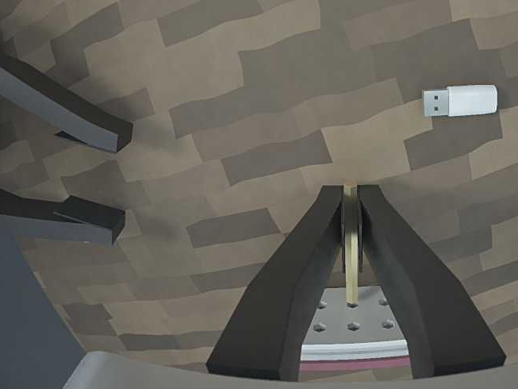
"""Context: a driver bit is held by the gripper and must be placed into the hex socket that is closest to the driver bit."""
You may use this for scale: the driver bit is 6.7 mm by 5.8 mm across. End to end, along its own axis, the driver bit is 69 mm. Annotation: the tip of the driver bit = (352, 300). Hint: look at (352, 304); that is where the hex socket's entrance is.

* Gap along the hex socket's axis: 2.1 mm
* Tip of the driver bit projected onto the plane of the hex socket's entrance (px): (352, 303)
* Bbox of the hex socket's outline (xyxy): [346, 300, 358, 308]
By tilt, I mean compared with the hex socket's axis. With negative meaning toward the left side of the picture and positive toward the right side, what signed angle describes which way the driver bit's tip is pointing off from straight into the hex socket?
-2°
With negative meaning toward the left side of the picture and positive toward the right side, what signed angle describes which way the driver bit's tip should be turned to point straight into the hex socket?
+2°
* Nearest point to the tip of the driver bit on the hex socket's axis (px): (352, 301)
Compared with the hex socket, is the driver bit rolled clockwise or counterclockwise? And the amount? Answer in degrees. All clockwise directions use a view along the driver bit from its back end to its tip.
Unclear from this view: probably between 7° clockwise and 23° counterclockwise. A closer look or another angle would help.
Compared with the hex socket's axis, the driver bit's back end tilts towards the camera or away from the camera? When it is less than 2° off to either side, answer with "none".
none
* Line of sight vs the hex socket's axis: 49°
